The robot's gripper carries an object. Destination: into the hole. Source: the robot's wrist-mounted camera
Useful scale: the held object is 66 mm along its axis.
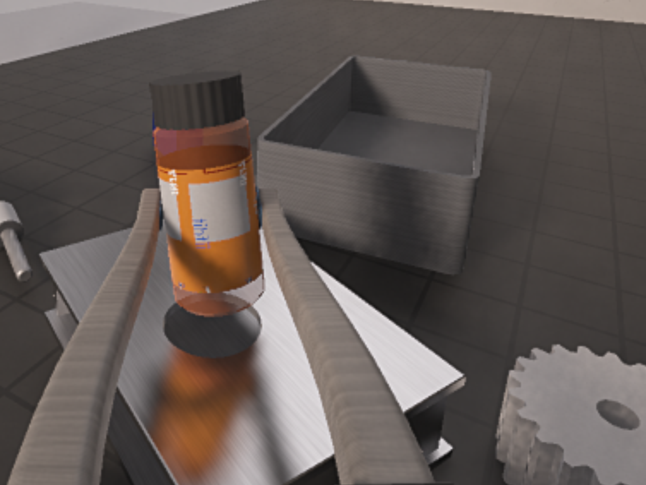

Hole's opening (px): (212, 322)
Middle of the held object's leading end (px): (220, 296)
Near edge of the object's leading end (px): (219, 316)
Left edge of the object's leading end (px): (182, 299)
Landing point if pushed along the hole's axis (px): (220, 315)
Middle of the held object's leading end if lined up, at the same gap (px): (212, 302)
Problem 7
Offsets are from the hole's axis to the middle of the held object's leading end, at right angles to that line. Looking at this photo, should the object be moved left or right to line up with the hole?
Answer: It should be moved left.
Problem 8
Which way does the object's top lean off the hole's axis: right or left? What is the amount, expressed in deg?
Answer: Left, 7 degrees
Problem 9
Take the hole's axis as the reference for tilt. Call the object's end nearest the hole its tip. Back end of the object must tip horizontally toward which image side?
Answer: Right
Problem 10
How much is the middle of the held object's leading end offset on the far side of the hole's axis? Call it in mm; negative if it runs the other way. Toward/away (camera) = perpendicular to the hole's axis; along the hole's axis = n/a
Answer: 3.0
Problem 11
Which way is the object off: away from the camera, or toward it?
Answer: away
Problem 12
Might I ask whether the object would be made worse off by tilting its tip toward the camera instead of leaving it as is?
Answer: Yes
